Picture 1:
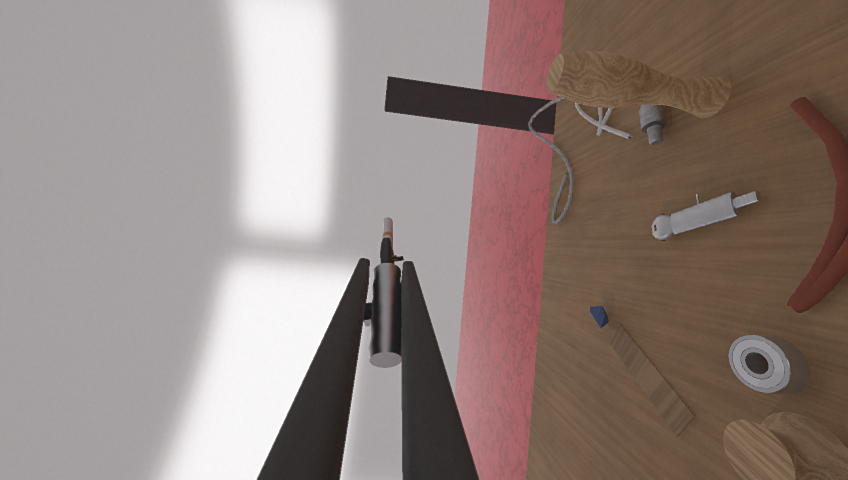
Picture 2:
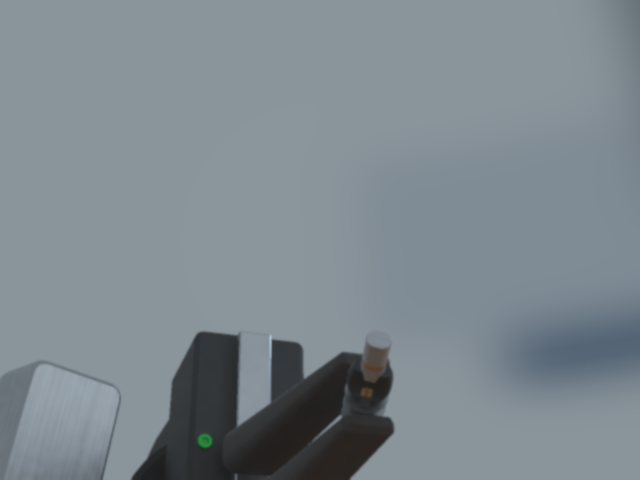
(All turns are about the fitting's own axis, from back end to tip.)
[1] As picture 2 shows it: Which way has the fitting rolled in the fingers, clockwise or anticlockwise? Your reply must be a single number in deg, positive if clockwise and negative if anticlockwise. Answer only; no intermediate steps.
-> 15

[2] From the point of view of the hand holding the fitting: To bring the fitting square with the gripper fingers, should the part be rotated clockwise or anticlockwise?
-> Clockwise
